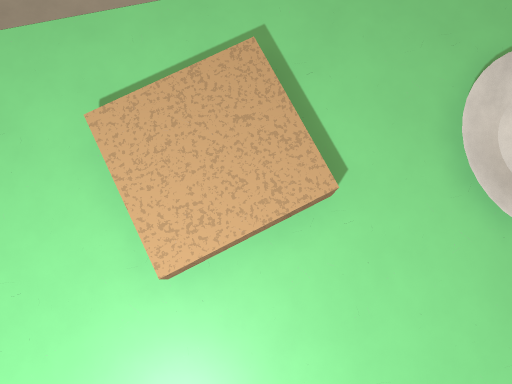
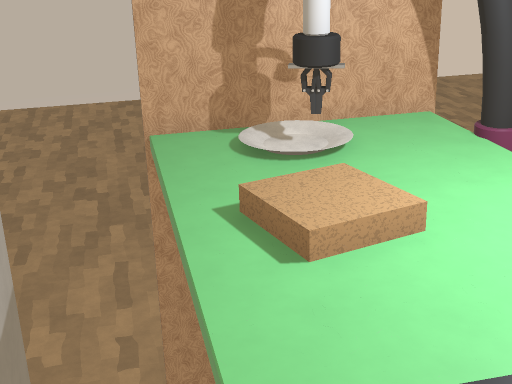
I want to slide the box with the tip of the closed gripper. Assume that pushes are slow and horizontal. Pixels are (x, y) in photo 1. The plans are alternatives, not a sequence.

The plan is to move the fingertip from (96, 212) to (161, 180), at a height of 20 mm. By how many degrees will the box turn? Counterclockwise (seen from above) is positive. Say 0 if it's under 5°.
0

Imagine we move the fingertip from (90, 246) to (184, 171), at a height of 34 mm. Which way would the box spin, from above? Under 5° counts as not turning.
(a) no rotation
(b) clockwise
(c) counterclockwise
a

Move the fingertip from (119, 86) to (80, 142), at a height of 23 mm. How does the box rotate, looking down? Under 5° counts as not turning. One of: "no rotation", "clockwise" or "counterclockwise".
counterclockwise

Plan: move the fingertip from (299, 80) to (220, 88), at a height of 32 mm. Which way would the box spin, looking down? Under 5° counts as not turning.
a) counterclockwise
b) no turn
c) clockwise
a

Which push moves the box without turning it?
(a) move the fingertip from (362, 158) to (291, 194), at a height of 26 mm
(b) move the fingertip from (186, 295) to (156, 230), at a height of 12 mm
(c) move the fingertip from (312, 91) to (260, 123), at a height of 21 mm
(c)

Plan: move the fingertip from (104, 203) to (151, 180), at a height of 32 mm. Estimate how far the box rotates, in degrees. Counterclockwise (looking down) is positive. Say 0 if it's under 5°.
0
